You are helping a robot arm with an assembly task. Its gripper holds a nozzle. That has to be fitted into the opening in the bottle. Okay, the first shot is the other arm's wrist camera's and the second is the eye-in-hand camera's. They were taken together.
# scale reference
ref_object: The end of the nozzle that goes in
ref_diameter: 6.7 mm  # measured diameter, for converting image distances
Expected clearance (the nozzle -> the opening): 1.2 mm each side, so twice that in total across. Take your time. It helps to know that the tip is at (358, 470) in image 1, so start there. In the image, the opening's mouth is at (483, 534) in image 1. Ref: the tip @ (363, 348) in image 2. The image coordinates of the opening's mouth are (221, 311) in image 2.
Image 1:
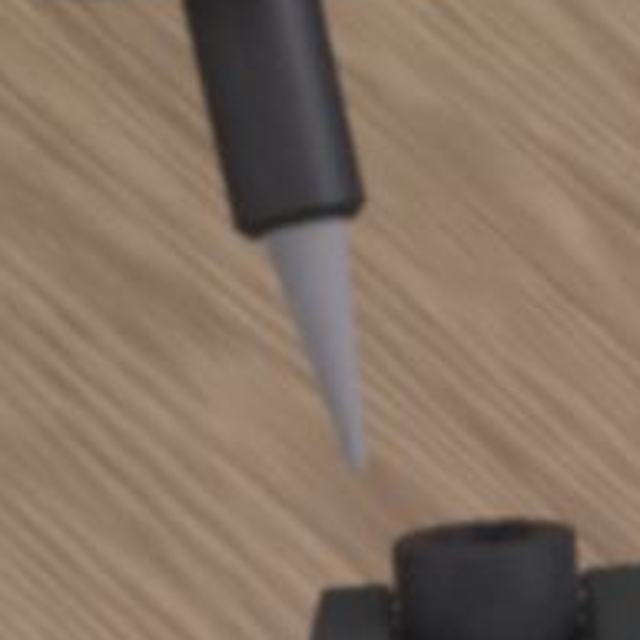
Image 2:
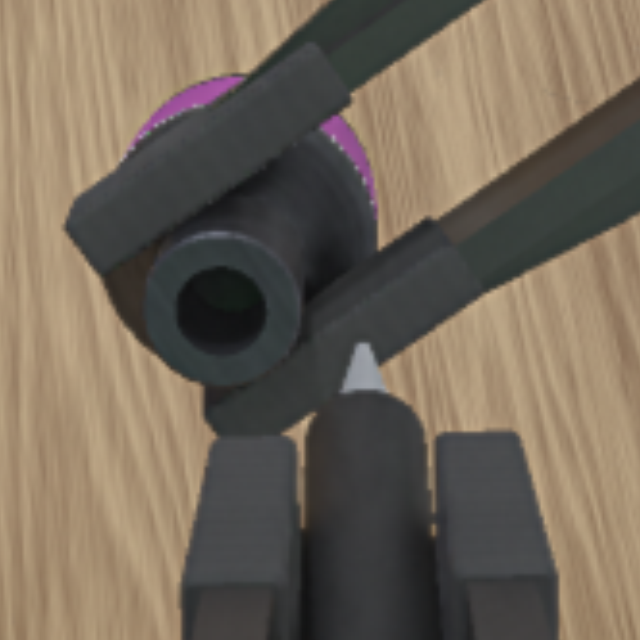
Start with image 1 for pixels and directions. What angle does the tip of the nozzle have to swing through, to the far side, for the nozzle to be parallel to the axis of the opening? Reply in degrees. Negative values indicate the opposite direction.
5.5

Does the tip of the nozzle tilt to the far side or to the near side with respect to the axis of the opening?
near side

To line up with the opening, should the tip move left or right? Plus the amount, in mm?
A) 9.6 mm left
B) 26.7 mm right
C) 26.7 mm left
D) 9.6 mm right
D

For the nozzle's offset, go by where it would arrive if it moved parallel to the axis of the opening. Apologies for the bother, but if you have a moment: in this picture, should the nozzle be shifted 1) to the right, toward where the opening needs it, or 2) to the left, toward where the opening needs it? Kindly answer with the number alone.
1

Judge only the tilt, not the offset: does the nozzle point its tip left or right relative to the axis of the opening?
right

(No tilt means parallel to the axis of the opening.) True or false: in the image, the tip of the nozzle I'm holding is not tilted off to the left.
True

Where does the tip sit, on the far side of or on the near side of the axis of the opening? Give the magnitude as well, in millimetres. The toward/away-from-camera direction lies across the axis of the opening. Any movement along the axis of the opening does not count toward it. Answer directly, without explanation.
near side, 10.2 mm

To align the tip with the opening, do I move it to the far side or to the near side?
far side
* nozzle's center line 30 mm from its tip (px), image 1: (272, 91)
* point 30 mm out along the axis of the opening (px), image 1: (454, 175)
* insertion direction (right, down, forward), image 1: [0.08, 0.98, 0.18]
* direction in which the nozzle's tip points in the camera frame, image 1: [0.22, 0.97, 0.09]
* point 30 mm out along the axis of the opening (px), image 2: (200, 394)
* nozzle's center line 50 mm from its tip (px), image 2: (370, 624)
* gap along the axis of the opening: 7.8 mm
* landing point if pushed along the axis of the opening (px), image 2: (362, 328)
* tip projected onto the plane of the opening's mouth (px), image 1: (367, 568)
